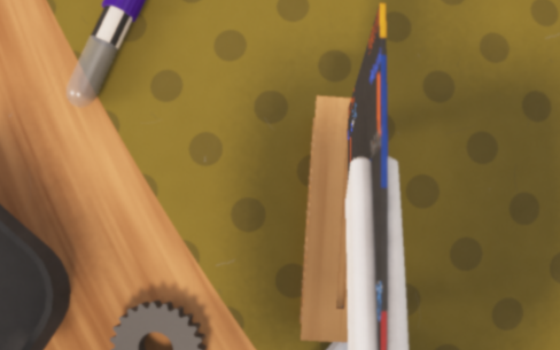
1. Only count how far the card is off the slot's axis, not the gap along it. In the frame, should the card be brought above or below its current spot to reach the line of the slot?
Below
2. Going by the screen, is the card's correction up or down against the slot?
The correction is down on the screen.
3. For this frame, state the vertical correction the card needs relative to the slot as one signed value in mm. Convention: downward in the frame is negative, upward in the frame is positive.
-3.8 mm
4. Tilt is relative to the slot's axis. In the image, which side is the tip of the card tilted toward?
Right
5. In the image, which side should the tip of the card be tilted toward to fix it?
Left
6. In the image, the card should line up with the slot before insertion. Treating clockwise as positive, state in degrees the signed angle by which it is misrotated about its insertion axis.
-3.1°
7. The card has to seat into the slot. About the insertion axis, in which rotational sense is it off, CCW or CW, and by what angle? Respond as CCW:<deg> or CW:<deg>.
CCW:3.1
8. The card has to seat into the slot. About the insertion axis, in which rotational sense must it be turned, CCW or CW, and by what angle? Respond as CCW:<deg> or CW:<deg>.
CW:3.1
